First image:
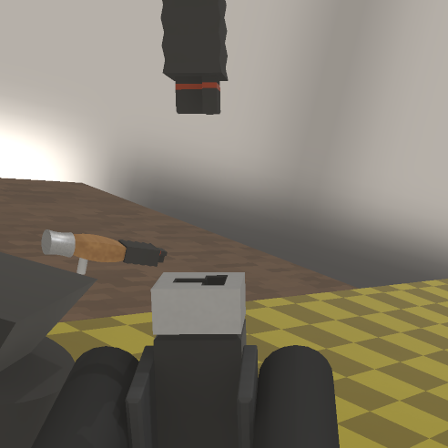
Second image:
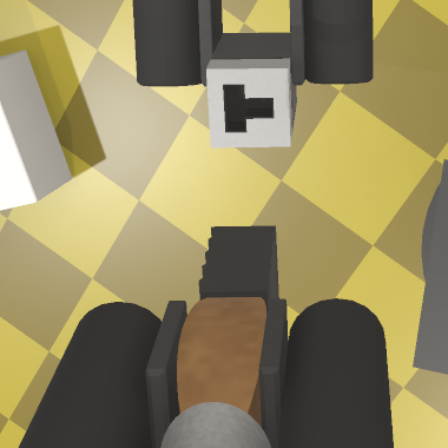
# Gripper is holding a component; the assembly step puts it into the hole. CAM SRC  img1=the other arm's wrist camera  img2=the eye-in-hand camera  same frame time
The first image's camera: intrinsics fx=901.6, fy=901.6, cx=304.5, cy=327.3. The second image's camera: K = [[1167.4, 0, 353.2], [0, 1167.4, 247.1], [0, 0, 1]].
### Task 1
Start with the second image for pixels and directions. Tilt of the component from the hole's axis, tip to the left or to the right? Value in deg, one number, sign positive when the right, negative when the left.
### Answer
-1

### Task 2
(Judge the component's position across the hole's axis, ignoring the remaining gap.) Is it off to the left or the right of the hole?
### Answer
right

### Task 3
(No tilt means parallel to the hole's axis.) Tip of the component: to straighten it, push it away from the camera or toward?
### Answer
Away

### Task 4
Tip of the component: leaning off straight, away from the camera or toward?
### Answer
Toward

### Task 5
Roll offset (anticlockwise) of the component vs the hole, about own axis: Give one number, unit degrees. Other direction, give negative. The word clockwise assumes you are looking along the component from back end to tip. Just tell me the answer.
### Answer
0

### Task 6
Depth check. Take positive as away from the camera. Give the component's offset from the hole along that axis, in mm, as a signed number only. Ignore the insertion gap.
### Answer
+13.0

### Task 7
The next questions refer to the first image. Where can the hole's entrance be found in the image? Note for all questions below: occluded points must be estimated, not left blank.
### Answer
(200, 280)

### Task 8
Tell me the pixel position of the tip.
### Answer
(198, 113)

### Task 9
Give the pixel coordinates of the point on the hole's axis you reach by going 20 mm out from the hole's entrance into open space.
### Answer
(195, 133)

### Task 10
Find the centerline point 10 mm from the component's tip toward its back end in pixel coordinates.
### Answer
(196, 43)

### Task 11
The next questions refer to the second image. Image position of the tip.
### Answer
(248, 252)

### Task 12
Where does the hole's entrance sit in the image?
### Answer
(248, 108)

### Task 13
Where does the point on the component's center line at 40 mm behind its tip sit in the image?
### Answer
(222, 426)

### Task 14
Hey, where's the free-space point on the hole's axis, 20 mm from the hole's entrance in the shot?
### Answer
(237, 148)

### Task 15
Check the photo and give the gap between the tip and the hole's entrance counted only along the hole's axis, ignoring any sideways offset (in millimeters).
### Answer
22.3 mm

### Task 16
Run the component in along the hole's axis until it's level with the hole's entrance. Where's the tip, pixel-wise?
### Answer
(259, 197)

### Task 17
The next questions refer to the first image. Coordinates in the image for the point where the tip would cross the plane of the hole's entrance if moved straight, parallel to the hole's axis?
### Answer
(202, 262)
